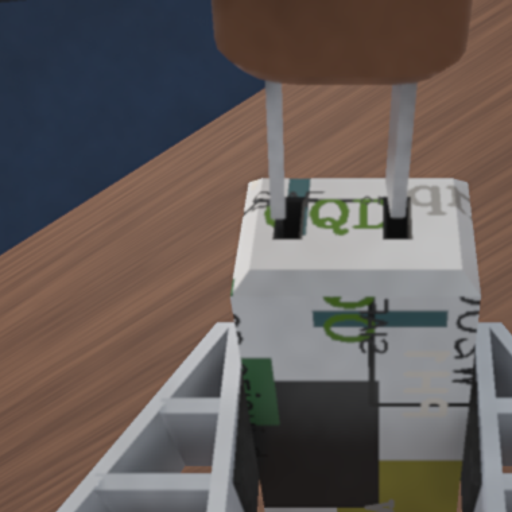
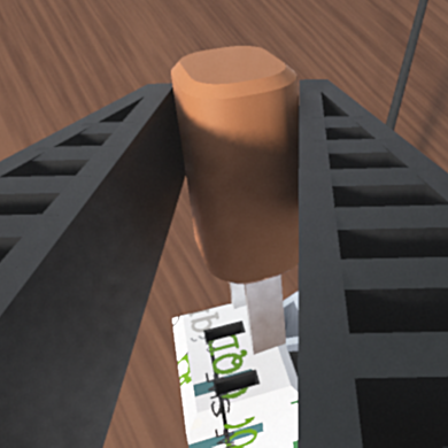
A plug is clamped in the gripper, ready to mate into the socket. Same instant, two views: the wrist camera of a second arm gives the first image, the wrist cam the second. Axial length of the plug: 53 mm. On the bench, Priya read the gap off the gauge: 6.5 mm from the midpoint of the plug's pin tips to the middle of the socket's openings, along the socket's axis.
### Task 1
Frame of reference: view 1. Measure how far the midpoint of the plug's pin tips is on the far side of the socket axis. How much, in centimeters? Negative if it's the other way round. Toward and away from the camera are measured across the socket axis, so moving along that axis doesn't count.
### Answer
-0.6
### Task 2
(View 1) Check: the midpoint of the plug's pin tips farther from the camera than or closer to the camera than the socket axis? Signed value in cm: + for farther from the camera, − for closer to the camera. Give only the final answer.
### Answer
-0.6
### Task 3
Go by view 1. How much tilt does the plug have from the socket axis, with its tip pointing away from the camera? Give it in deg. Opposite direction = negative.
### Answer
-0.5
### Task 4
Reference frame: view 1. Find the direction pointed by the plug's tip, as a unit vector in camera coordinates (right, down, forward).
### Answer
[-0.05, 0.69, 0.72]
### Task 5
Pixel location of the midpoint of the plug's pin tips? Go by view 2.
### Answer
(257, 324)
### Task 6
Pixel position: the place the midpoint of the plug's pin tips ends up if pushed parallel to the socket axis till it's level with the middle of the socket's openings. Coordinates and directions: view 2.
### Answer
(259, 349)
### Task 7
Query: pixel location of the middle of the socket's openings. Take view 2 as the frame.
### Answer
(230, 355)
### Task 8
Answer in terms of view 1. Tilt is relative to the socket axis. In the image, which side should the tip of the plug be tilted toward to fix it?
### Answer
Right
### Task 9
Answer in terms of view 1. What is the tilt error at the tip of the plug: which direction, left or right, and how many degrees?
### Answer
Left, 3.0°
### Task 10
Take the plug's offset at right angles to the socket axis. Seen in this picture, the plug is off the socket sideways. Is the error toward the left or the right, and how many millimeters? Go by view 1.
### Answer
Toward the left, 1 mm
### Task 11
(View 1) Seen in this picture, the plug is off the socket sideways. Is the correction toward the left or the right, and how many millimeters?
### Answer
Toward the right, 1 mm
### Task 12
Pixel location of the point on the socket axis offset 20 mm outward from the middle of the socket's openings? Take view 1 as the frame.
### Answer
(338, 60)
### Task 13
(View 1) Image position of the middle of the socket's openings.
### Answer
(343, 217)
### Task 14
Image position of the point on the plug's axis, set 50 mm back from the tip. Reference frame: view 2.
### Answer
(232, 78)
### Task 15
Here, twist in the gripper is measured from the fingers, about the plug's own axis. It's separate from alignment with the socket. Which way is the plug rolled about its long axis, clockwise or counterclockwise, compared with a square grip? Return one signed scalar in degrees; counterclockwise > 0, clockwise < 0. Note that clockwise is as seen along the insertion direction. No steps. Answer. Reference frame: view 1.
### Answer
22.3
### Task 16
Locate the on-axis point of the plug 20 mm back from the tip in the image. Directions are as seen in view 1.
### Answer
(340, 25)
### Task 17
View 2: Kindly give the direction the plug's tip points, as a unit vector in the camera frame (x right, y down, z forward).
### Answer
[0.05, 0.93, 0.36]
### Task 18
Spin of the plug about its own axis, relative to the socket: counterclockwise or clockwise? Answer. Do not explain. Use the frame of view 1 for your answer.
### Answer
Counterclockwise
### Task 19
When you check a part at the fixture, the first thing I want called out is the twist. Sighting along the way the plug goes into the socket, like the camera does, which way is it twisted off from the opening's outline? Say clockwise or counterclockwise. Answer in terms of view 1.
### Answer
counterclockwise
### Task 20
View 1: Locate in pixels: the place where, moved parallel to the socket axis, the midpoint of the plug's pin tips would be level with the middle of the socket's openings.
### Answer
(338, 249)
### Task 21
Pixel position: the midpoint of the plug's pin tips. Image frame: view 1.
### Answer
(336, 202)
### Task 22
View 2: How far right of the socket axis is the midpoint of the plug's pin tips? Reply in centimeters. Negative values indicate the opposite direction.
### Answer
0.6
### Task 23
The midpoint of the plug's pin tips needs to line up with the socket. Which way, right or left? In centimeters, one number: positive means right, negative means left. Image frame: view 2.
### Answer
-0.6
